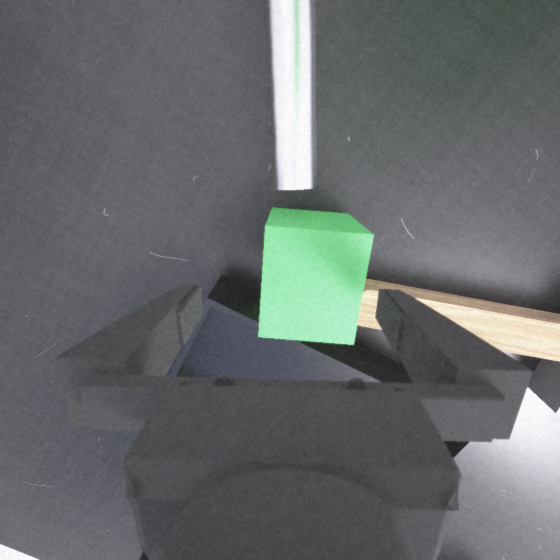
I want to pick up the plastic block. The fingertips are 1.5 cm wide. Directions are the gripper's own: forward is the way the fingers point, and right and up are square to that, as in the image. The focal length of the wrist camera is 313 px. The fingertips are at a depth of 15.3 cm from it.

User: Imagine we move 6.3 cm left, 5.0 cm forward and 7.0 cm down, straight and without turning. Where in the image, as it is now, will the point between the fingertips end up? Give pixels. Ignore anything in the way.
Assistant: (199, 360)

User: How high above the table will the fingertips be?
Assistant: 3.0 cm

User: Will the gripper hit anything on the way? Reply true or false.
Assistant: true
